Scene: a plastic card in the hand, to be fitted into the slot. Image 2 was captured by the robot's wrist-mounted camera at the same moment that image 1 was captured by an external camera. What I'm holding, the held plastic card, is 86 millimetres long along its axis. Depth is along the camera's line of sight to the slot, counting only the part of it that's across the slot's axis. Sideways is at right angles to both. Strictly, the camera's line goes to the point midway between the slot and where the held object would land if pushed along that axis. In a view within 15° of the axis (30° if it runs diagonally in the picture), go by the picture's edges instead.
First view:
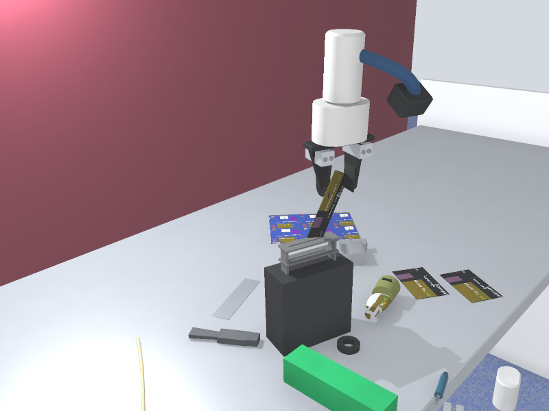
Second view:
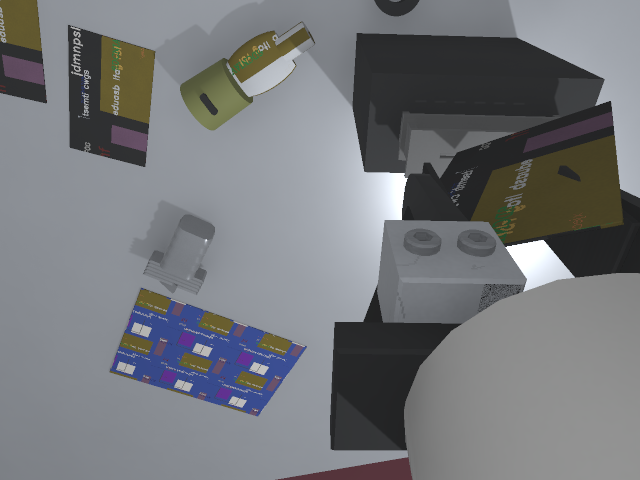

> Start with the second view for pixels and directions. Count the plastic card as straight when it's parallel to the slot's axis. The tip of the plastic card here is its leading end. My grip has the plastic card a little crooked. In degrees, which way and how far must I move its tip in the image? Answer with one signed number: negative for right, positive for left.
18°
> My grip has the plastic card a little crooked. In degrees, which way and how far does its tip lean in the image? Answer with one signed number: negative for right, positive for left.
-18°
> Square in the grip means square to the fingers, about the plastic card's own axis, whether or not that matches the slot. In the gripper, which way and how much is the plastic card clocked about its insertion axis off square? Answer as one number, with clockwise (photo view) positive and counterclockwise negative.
-32°
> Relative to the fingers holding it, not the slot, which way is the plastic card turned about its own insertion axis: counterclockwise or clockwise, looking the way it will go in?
Counterclockwise
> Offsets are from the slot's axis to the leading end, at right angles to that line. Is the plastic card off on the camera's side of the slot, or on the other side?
the camera's side
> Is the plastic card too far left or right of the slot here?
right
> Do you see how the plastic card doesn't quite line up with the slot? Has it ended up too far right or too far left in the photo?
It's ended up too far right.
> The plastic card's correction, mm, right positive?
-11.9 mm
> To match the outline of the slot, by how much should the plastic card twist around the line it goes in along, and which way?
Clockwise, 32°.
